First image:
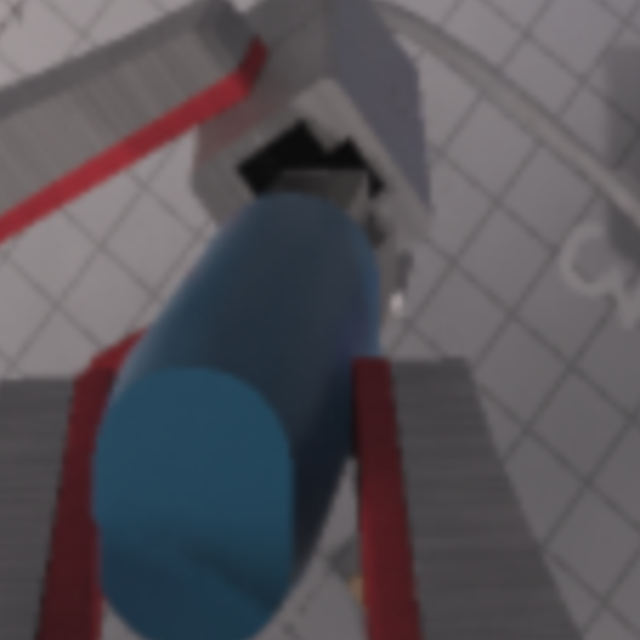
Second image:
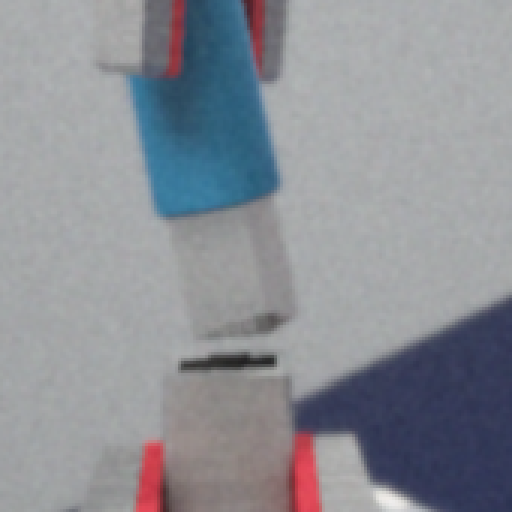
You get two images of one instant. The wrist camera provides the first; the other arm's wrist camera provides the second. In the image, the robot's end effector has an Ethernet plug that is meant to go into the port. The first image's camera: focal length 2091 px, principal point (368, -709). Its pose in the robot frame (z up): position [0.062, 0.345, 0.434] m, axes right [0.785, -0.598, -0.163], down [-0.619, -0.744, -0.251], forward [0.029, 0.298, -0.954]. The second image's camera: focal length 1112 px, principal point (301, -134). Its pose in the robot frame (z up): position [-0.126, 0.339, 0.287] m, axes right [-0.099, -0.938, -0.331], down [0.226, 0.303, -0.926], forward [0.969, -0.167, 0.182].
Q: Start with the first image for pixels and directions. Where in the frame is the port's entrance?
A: (311, 202)

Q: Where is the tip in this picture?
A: (327, 249)

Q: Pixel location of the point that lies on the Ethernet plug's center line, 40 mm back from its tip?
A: (219, 457)

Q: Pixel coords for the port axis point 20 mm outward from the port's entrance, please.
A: (306, 325)

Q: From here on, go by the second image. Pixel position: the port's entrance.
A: (228, 364)

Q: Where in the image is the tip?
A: (246, 328)

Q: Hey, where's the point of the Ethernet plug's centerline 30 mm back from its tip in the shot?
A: (193, 83)

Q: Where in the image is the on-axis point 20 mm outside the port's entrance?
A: (225, 192)

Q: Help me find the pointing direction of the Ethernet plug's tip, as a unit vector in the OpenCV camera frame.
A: [0.23, 0.96, -0.15]

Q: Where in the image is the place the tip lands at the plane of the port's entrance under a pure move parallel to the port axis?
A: (247, 363)

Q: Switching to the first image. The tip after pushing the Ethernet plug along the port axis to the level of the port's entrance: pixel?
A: (327, 226)

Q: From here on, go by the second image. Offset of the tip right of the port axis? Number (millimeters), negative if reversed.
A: +2.3

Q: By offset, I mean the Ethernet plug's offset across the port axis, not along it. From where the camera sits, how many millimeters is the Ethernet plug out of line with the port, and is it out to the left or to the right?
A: 2.3 mm, to the right

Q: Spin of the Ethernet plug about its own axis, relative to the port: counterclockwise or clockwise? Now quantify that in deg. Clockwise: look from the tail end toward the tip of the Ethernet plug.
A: clockwise, 34°

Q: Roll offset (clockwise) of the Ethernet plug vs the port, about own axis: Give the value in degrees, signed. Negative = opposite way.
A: +34

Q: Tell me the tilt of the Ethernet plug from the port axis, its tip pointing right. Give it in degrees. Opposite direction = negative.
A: +12

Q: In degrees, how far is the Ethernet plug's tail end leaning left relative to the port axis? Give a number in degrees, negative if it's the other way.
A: +12

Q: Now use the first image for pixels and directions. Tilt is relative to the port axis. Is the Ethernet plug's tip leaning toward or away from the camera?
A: It's leaning away from the camera.

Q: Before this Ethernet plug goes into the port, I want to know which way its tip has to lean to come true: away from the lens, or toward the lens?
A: Toward the lens

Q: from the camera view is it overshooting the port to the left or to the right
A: to the right
